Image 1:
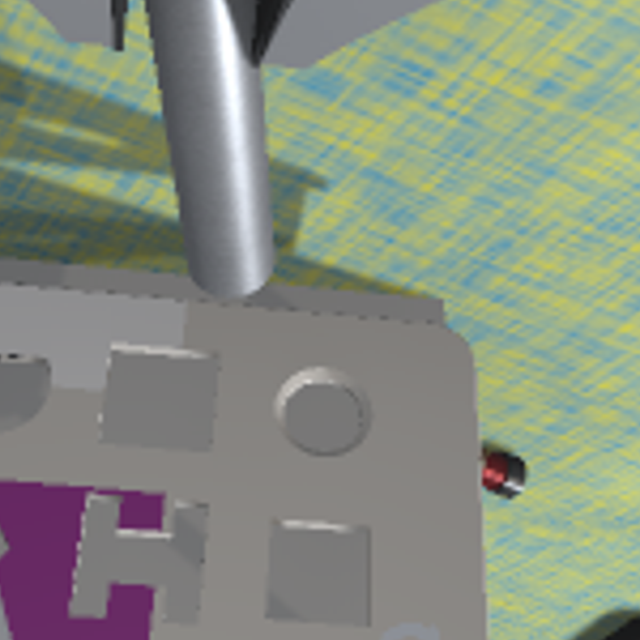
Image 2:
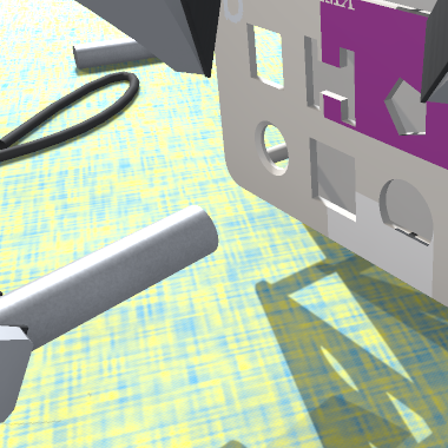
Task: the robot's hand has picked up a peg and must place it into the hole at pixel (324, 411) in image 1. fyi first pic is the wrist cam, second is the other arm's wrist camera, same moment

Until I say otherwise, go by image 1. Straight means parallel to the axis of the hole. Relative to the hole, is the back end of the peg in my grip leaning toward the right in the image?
No
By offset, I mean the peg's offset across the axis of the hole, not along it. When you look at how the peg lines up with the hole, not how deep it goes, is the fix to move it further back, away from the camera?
No
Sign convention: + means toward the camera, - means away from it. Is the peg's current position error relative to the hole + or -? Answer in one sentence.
The error is -.
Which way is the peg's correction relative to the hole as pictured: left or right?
Right
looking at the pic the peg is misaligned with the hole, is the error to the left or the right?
to the left
